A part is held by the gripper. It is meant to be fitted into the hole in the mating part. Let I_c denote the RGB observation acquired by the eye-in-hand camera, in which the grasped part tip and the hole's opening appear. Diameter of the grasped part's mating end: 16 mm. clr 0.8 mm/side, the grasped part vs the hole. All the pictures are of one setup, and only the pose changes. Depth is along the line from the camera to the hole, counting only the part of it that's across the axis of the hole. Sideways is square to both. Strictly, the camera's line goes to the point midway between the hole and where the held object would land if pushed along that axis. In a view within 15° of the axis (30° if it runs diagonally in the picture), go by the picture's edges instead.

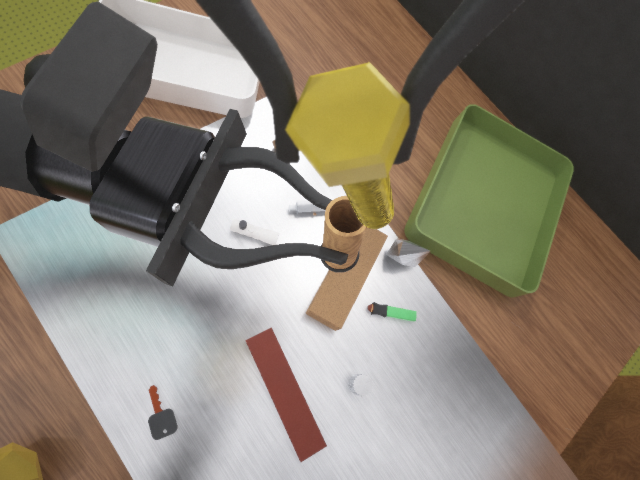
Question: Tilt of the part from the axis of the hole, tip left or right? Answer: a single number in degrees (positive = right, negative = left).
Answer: +10
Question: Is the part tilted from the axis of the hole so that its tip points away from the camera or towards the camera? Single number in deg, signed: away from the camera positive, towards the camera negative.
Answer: +13
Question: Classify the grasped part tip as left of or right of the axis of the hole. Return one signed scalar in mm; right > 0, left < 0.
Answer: +11.9
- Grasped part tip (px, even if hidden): x=375, y=212

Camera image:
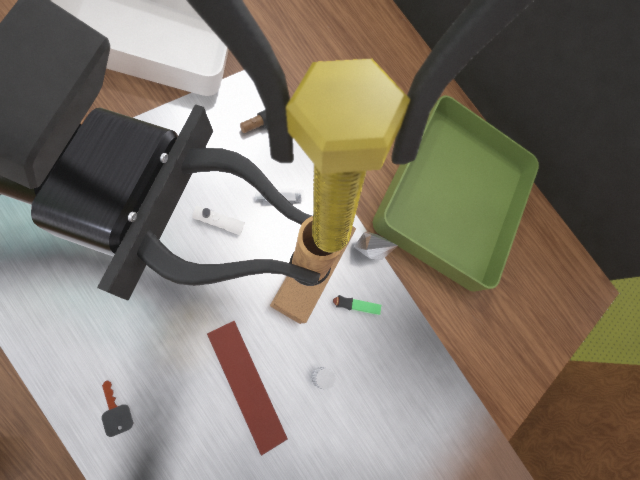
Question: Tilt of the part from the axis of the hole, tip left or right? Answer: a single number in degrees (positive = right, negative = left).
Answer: +7
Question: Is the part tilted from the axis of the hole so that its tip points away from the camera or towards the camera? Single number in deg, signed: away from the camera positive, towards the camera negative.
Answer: -1
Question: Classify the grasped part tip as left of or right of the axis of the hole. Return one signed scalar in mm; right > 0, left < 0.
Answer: +3.5
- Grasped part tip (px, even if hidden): x=331, y=235

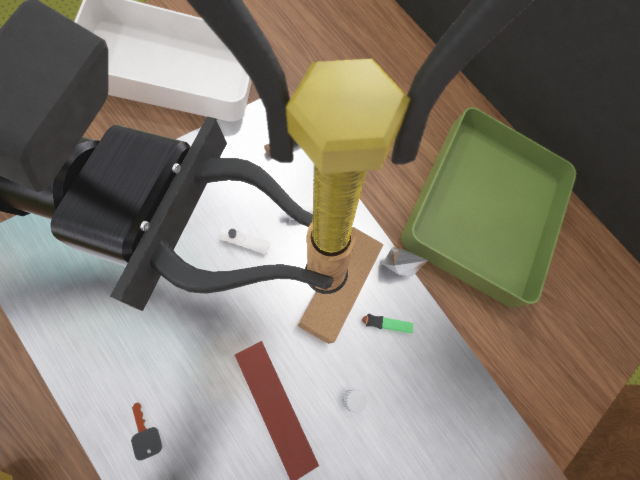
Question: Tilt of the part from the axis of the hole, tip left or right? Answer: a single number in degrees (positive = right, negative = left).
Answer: 0
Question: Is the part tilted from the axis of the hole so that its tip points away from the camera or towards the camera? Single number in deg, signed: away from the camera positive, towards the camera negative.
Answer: 0
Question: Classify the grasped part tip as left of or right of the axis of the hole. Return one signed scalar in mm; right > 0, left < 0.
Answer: 0.0
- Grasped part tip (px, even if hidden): x=331, y=235

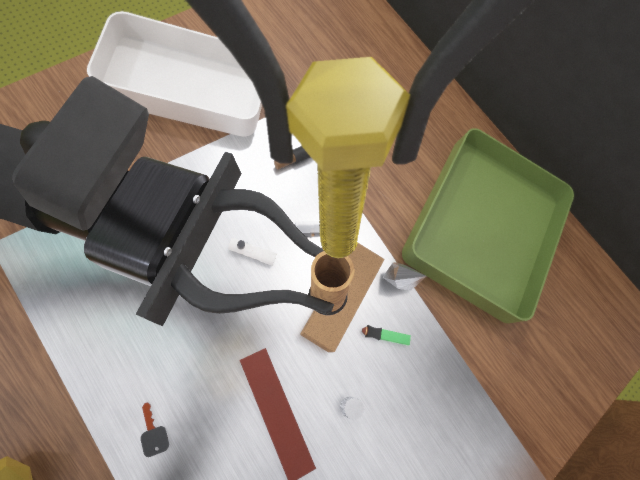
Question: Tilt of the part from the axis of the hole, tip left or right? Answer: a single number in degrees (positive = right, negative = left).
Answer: +3
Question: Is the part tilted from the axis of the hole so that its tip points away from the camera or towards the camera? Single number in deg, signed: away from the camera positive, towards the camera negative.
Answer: -2
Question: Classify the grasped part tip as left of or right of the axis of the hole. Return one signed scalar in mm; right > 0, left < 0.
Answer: +0.4
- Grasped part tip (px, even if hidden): x=338, y=241

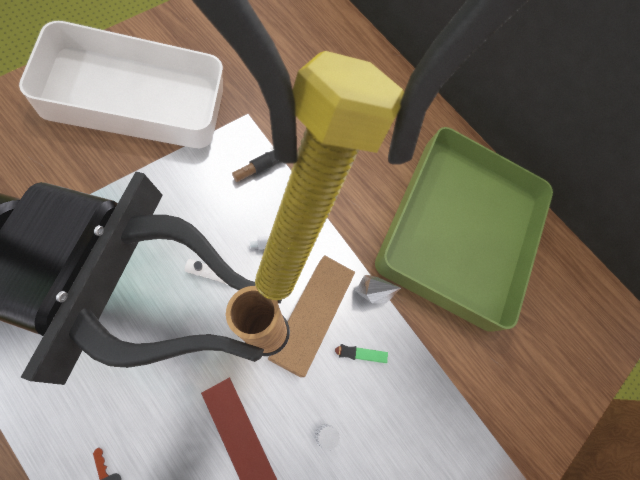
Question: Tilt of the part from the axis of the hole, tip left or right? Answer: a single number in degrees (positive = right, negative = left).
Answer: -17
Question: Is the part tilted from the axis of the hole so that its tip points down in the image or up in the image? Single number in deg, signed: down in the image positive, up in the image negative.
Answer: +20
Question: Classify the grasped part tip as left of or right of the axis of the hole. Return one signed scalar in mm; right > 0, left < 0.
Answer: +8.9
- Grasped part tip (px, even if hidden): x=274, y=284
